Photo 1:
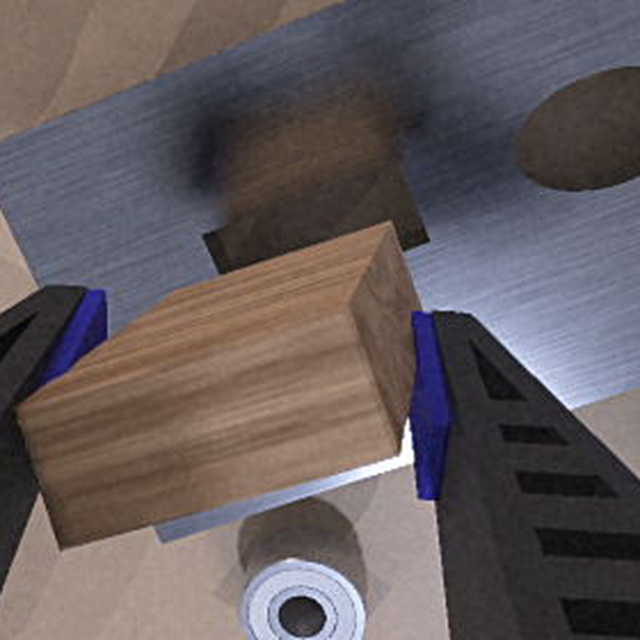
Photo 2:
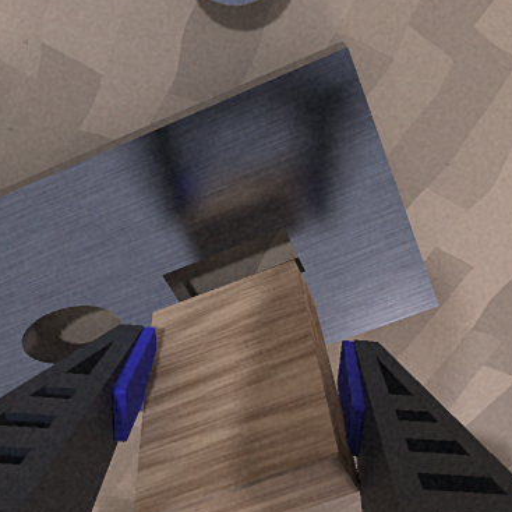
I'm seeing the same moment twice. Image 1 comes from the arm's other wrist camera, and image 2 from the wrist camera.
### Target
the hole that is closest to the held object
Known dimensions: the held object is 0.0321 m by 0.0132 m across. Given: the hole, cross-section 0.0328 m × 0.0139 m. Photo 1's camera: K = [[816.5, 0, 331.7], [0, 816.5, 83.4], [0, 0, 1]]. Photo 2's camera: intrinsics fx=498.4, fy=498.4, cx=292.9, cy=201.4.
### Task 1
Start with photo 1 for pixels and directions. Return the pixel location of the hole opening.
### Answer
(314, 238)
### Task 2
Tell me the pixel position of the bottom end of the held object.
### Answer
(296, 302)
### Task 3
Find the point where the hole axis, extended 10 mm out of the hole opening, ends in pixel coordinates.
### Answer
(308, 262)
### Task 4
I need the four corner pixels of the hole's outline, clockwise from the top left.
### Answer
(201, 234), (397, 160), (430, 242), (236, 313)
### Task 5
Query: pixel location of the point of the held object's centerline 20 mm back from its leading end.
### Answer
(259, 350)
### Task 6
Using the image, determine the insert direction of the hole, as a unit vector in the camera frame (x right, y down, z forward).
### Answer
[0.07, -0.16, 0.98]
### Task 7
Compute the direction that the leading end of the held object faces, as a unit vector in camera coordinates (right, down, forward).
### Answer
[0.16, -0.01, 0.99]
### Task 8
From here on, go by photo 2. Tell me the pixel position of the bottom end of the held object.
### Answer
(235, 304)
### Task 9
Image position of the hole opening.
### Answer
(234, 273)
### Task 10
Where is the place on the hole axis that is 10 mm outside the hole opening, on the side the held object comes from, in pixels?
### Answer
(232, 298)
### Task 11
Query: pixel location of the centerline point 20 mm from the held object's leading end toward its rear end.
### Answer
(241, 384)
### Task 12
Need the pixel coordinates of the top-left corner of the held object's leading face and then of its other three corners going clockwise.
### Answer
(155, 311), (292, 260), (311, 297), (182, 344)
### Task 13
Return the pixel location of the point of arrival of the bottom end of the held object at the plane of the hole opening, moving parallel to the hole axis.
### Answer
(238, 262)
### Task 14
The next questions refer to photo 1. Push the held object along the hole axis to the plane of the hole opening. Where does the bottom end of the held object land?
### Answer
(307, 257)
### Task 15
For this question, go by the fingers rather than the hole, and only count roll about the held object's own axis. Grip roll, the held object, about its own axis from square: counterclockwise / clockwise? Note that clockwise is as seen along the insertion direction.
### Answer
counterclockwise
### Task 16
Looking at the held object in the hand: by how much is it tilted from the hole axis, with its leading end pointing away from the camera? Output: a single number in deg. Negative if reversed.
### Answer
7
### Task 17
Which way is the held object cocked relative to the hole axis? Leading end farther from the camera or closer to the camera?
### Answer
farther
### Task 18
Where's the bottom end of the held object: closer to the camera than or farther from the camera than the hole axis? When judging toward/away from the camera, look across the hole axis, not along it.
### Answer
farther
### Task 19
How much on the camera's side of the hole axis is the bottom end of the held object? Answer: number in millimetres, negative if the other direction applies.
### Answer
-3
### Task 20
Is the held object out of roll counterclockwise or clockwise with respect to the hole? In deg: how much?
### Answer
2° clockwise
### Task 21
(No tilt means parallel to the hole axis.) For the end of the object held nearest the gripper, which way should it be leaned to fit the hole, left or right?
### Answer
right
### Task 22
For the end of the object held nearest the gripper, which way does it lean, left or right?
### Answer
left
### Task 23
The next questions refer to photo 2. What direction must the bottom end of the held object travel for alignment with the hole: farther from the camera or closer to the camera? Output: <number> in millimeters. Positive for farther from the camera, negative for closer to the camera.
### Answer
3
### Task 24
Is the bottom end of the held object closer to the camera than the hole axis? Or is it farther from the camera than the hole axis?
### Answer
closer
